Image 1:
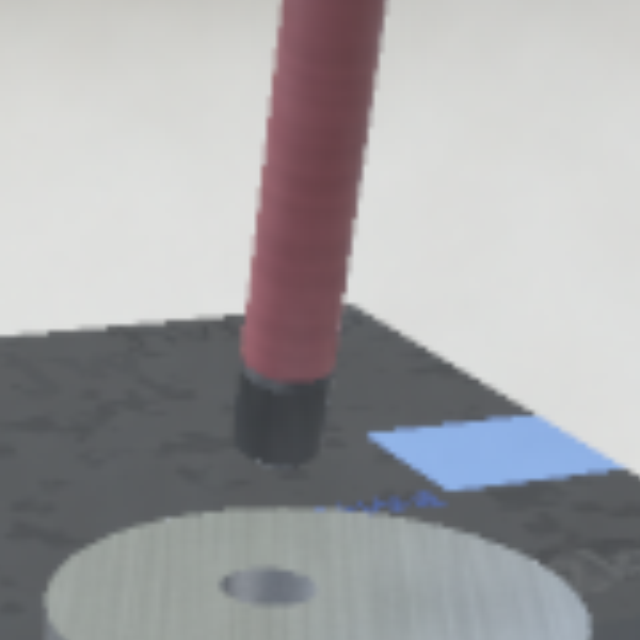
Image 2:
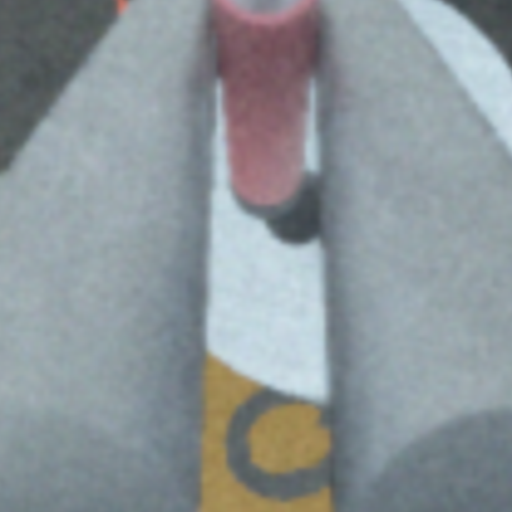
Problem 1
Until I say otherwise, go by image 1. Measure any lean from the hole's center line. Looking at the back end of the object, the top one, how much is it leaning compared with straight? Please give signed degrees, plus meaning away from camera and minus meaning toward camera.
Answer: -16°
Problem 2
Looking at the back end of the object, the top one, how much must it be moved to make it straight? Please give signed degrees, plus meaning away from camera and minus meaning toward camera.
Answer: +16°
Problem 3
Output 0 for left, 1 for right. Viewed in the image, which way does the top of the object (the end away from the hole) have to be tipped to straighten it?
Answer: 0
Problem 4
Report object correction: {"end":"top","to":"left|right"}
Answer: {"end":"top","to":"left"}
